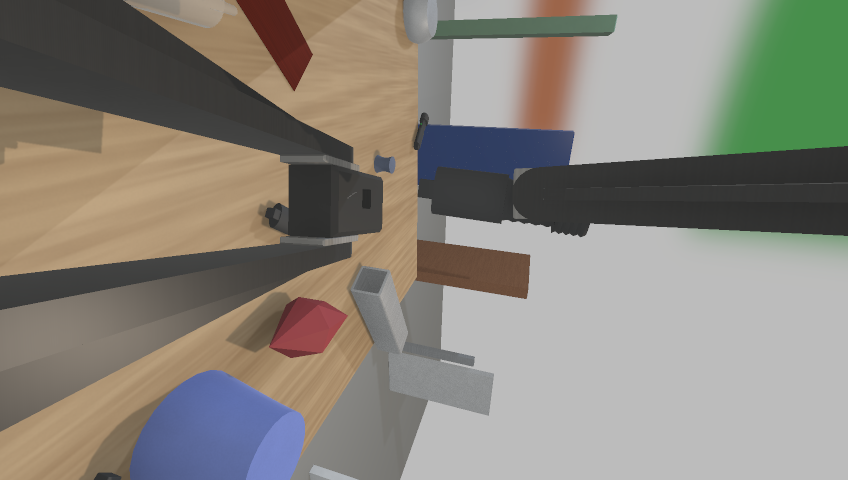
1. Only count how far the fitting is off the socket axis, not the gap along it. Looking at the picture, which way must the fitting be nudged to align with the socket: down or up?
Down
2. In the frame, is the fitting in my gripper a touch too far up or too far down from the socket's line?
up
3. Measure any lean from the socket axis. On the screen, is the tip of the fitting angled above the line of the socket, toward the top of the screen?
Yes
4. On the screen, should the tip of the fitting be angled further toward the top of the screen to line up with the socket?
No
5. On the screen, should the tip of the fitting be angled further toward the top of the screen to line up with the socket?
No
